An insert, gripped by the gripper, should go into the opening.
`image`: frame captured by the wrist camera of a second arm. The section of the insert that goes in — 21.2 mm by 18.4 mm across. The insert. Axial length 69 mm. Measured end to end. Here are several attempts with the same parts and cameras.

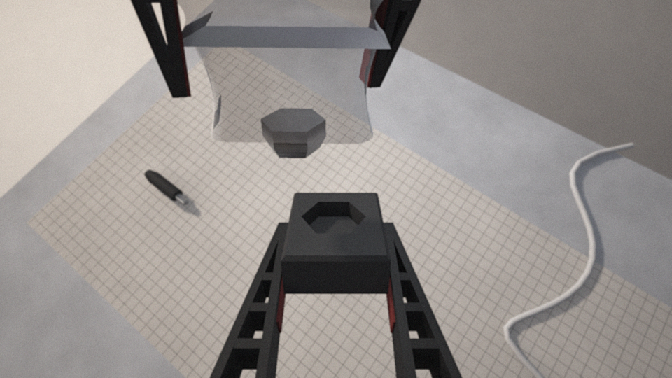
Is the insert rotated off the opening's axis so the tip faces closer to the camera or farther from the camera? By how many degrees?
farther, 5°
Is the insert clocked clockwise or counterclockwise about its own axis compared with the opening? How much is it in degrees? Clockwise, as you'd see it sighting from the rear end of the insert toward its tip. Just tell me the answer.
clockwise, 2°
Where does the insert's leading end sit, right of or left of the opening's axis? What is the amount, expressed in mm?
left, 13 mm
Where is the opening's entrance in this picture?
(333, 216)
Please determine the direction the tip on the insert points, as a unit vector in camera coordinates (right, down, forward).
[0.00, 0.82, 0.57]

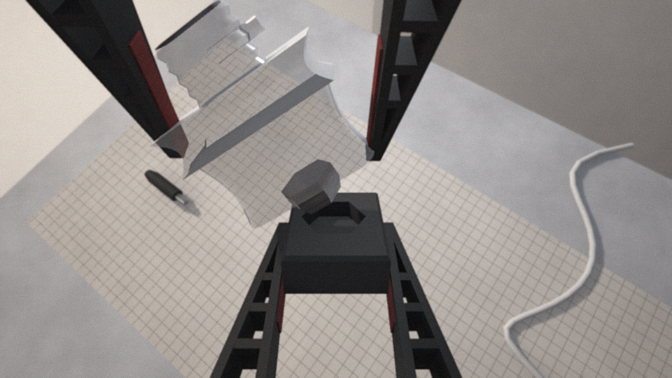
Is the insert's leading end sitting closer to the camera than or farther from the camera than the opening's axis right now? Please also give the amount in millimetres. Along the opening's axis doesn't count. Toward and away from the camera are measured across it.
closer, 1 mm
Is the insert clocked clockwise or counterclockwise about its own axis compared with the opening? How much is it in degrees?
counterclockwise, 2°
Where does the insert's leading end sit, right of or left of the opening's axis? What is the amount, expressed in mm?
left, 5 mm
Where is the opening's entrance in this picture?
(333, 216)
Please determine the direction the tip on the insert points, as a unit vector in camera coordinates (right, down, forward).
[0.54, 0.73, 0.42]

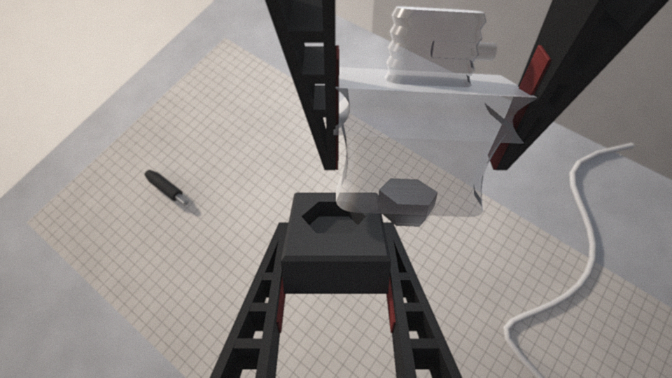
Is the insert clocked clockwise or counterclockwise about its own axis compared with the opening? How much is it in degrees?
0°
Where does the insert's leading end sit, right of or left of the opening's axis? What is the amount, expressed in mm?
right, 26 mm
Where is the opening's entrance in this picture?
(333, 216)
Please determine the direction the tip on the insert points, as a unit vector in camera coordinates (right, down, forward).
[-0.05, 0.87, 0.50]

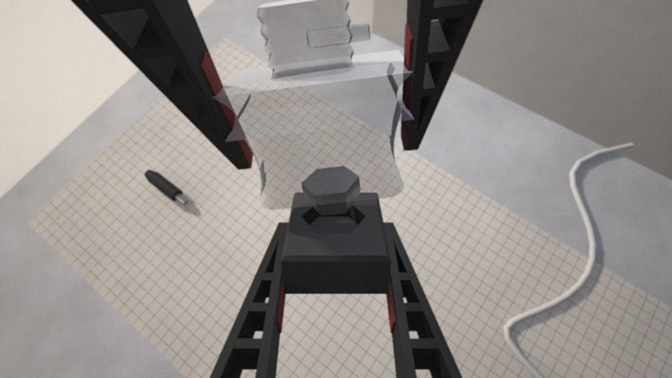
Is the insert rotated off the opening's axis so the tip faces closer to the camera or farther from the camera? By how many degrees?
farther, 3°
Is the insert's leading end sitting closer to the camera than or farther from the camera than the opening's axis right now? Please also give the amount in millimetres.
farther, 2 mm
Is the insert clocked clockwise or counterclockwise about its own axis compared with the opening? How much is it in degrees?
0°
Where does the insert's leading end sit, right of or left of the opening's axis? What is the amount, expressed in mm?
0 mm
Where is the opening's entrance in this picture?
(333, 216)
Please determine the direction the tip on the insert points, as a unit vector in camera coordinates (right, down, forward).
[0.12, 0.83, 0.54]

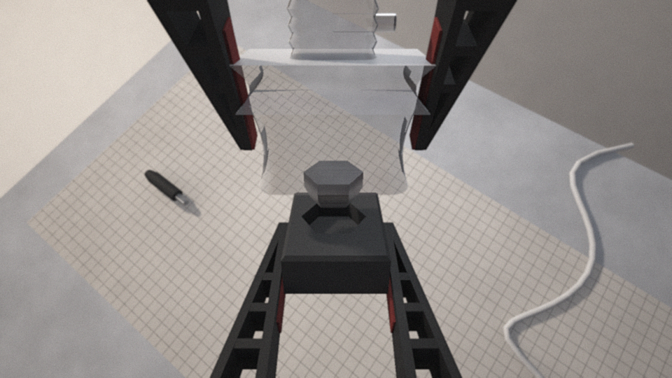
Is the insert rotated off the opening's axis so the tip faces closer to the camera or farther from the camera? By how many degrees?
0°
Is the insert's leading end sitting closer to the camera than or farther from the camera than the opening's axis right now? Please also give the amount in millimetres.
0 mm
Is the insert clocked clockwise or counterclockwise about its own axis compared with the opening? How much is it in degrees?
0°
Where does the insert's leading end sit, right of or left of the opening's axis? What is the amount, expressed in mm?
0 mm
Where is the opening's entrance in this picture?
(333, 216)
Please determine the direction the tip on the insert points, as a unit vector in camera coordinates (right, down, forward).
[0.00, 0.87, 0.50]

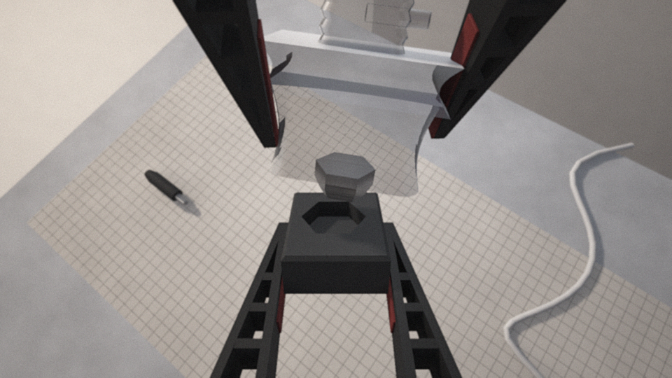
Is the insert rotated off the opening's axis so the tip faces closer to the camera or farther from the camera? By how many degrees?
0°
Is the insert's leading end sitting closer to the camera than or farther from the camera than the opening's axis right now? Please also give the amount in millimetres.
0 mm
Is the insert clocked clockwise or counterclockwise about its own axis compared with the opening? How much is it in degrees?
clockwise, 8°
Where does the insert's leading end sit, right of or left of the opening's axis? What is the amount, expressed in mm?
right, 3 mm
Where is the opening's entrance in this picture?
(333, 216)
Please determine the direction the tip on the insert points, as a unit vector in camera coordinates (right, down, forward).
[-0.11, 0.86, 0.49]

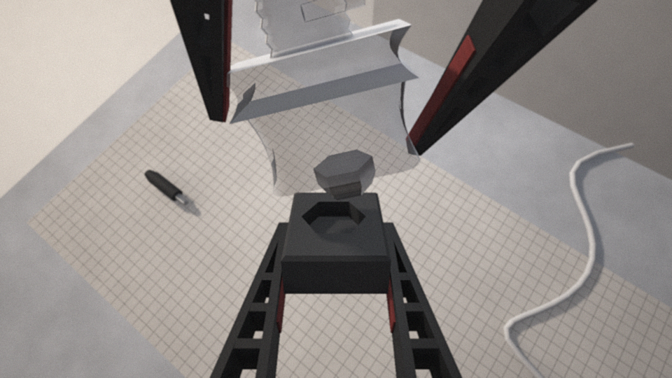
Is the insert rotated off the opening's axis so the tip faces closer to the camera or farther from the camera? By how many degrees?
closer, 2°
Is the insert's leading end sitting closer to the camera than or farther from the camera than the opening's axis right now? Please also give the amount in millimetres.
closer, 1 mm
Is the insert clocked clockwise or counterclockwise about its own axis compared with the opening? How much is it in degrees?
clockwise, 2°
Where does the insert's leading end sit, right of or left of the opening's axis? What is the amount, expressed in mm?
right, 6 mm
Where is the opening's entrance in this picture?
(333, 216)
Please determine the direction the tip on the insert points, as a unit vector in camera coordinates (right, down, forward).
[0.24, 0.86, 0.45]

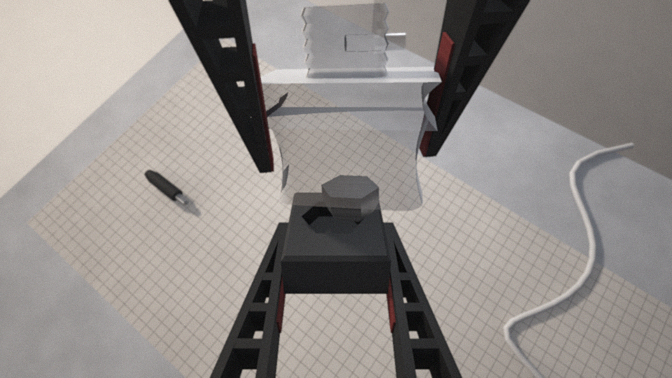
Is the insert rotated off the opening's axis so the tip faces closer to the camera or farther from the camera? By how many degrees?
closer, 3°
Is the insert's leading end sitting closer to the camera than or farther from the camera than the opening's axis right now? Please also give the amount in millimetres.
0 mm
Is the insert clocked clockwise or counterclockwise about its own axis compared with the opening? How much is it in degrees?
clockwise, 11°
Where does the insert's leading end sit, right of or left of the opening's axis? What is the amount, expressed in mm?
right, 6 mm
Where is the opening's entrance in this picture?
(333, 216)
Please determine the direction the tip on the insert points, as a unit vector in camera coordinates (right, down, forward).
[0.04, 0.89, 0.45]
